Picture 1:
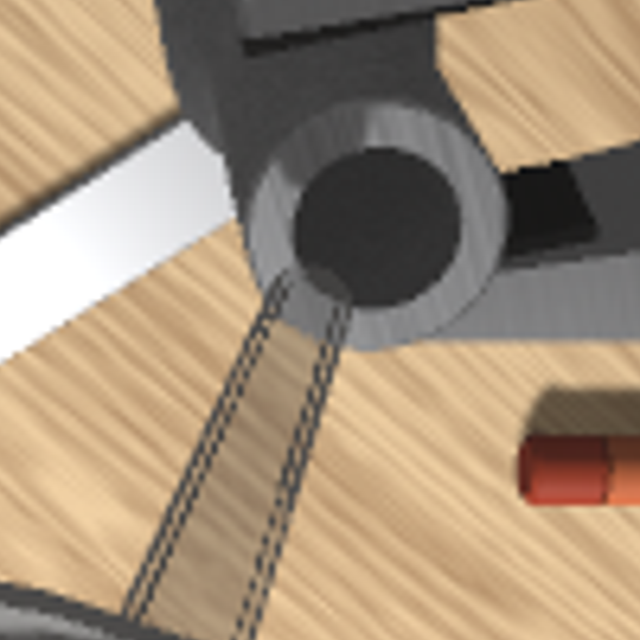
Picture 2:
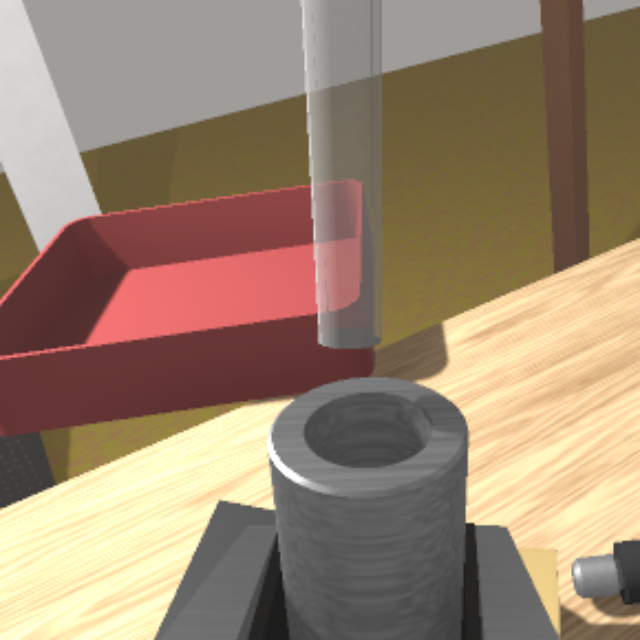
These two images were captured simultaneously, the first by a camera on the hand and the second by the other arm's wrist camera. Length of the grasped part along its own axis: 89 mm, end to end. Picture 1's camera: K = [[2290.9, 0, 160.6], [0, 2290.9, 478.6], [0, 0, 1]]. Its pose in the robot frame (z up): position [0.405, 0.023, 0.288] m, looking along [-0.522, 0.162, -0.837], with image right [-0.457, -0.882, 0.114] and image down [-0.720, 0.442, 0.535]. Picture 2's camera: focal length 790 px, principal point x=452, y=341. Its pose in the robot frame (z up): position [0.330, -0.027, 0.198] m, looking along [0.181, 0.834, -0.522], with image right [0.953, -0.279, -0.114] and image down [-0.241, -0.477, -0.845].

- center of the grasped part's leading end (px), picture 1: x=309, y=305
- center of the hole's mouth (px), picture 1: x=376, y=229
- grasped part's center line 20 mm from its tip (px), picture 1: x=252, y=455
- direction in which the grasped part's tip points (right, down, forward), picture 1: [0.21, -0.48, 0.85]
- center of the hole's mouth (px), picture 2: x=369, y=427
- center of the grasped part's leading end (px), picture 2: x=350, y=341
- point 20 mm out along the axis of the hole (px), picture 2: x=360, y=205
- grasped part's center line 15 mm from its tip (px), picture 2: x=346, y=167
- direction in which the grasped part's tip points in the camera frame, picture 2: [-0.01, 0.97, 0.24]
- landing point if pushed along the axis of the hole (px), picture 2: x=353, y=393
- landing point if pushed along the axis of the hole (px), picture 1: x=300, y=274

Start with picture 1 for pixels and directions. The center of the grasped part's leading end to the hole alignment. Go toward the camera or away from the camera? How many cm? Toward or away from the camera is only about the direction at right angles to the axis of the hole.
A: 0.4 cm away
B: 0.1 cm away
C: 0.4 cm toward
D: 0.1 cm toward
D

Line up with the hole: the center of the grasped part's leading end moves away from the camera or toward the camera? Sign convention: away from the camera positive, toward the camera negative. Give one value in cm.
-0.1

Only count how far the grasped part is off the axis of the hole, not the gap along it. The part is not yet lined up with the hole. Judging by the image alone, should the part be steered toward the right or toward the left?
Toward the right

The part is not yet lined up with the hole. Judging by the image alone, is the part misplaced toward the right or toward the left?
Toward the left

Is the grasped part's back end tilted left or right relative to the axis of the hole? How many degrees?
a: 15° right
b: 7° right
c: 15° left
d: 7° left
c

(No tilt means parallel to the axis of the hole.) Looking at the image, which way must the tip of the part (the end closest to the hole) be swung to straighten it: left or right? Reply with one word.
left

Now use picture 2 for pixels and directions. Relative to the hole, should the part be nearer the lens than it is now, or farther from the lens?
Nearer
